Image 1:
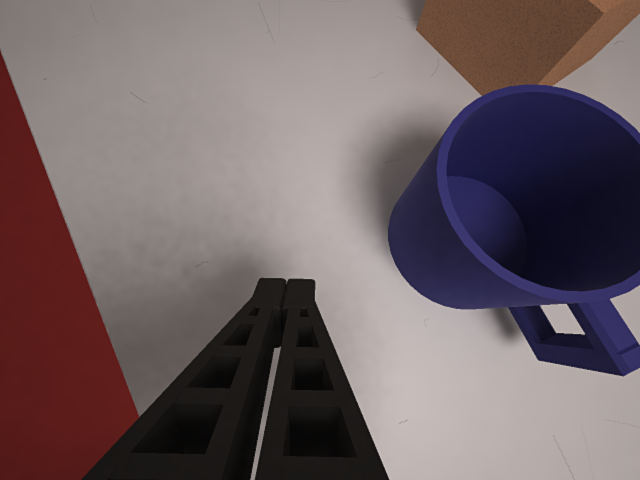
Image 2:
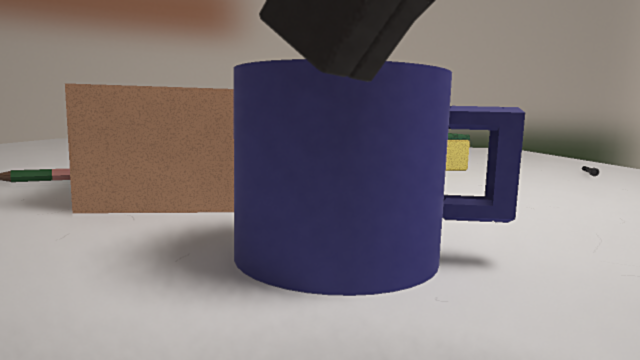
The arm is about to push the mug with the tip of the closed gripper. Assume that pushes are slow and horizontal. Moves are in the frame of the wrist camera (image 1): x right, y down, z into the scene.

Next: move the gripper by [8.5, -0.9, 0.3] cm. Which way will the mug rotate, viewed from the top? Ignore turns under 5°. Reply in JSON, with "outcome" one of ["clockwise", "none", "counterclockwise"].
{"outcome": "counterclockwise"}

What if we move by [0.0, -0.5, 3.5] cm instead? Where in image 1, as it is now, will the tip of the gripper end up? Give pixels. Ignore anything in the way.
[294, 270]

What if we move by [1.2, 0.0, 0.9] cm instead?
[322, 292]
